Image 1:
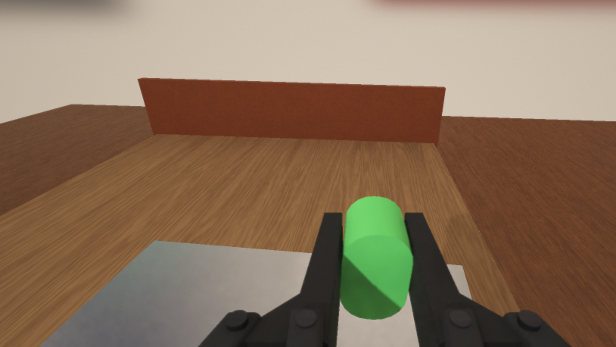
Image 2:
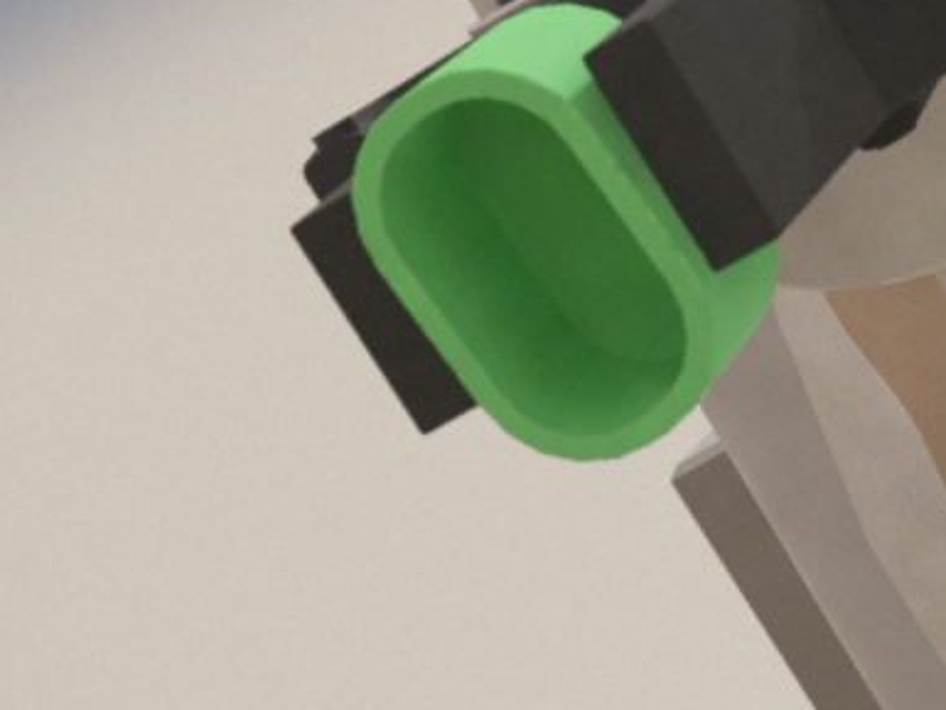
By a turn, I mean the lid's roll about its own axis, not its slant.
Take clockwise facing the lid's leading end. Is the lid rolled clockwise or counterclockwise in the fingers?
counterclockwise

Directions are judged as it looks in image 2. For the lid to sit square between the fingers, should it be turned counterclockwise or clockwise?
clockwise

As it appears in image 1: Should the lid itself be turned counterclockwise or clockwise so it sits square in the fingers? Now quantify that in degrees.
4.2° counterclockwise
